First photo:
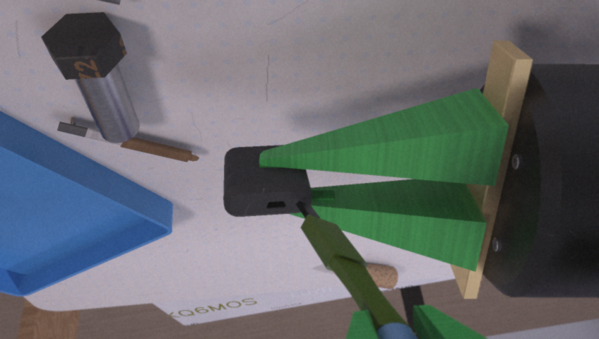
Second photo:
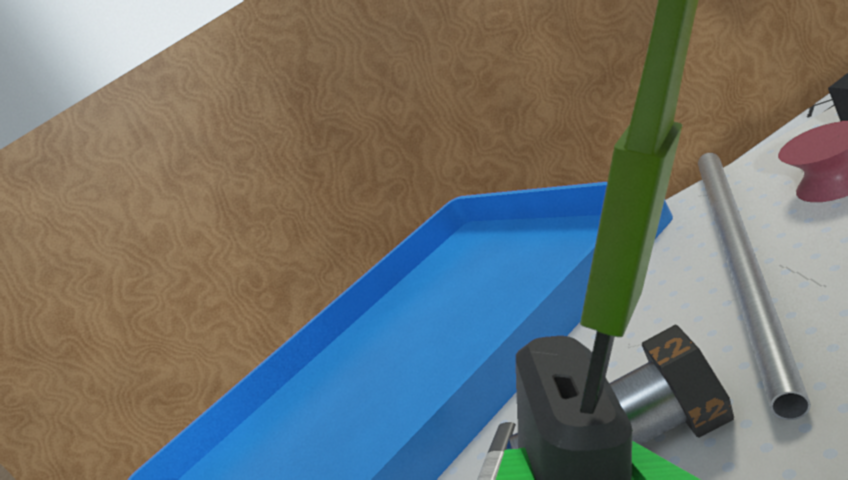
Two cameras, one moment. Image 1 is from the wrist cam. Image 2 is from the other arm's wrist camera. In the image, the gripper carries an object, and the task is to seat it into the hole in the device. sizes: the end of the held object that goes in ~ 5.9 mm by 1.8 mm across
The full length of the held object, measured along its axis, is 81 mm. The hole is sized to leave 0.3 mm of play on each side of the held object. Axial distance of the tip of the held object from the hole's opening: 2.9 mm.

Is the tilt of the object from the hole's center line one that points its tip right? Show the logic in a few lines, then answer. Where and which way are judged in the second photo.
Tip at (591, 401)
50 mm back along its center line: (671, 33)
If it were straight, that would be at (594, 20)
The difference has a component of 72.9 px right
At about 9.69 px/mm, that's 72.9 / 9.69 = 7.5 mm
Its rear end leans asin(7.5 / 50) = 9° that way, so its tip points left
Answer: no

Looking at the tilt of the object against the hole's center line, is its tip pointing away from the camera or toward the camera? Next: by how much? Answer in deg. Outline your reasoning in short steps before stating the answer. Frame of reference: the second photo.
If it were straight, the object would be seen about 57° from end-on
It's seen about 49° from end-on
Its rear end leans 57 - 49 = 8° toward the camera, so its tip points away from the camera
Answer: 8° away

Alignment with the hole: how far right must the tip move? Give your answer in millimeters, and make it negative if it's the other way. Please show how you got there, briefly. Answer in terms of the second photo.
Tip at (591, 401), hole at (565, 385)
Gap along the axis ≈ 2.9 mm
Pushed straight in, it lands at (591, 419)
Its miss has a component of 25.3 px right
Scale that way ≈ 7.12 px/mm
Offset = 25.3 / 7.12 = 3.6 mm
Answer: -3.6

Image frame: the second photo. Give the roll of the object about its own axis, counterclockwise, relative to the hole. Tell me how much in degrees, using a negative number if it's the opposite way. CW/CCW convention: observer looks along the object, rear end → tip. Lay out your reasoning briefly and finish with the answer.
Across its tip, its midline runs from (585, 399) to (597, 403)
Matched to the hole, that would run from (584, 401) to (597, 401)
So it's rolled about 29° clockwise
Answer: -29

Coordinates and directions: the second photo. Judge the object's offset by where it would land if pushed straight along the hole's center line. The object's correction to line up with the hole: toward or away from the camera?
Away

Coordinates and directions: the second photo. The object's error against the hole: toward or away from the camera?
Toward
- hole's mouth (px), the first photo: (276, 205)
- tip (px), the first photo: (303, 204)
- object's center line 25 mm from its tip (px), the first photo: (329, 241)
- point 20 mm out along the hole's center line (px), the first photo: (281, 240)
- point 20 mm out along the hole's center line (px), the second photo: (565, 261)
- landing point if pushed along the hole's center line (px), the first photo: (302, 200)
